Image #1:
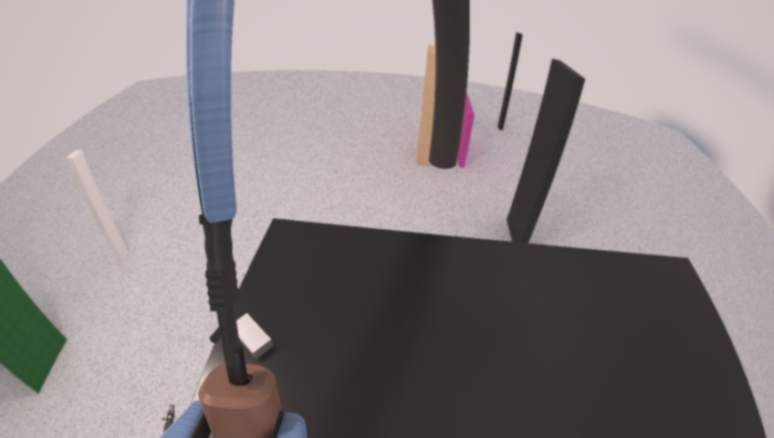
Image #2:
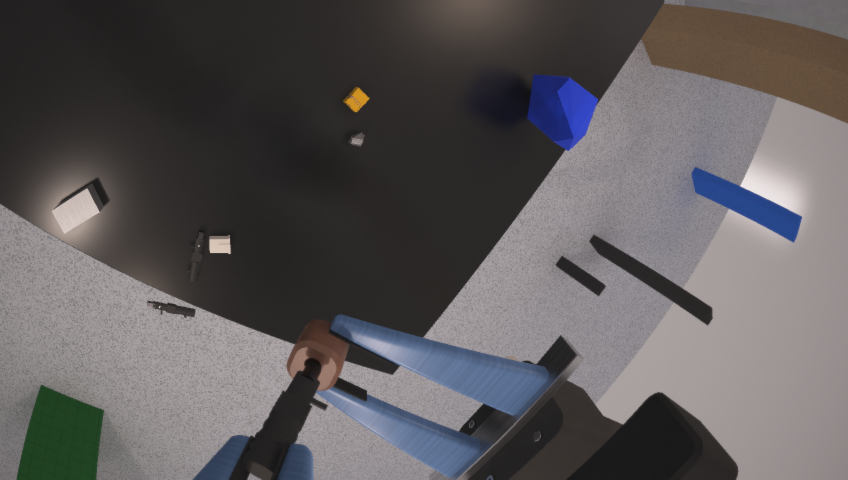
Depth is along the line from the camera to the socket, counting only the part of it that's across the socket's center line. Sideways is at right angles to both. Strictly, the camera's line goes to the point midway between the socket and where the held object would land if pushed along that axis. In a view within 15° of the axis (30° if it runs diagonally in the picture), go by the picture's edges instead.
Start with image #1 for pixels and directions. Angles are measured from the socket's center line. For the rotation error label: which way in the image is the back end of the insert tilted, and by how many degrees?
Right, 2.4°
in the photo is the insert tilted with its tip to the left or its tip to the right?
left
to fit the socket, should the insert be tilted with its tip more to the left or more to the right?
right
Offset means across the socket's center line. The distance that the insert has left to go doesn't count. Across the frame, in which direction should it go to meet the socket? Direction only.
right
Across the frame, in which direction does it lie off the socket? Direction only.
left
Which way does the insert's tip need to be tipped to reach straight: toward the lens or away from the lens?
Away from the lens, by 2.0°.
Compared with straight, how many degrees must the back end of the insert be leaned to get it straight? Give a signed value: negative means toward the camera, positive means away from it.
-2.0°
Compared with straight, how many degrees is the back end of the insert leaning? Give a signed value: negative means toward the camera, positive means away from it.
+2.0°
